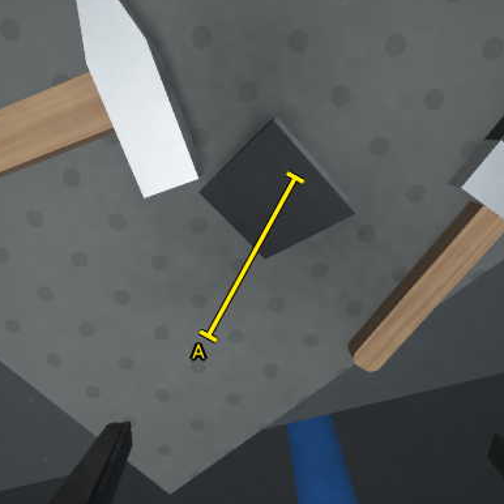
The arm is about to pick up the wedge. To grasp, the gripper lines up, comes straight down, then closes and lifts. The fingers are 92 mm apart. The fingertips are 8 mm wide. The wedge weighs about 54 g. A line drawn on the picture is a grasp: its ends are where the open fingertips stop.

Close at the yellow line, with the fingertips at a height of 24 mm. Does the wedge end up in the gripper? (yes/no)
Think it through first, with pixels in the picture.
Open fingertips: (208, 336) and (295, 177)
Way in: a finger hits the wedge at (311, 175).
Answer: no
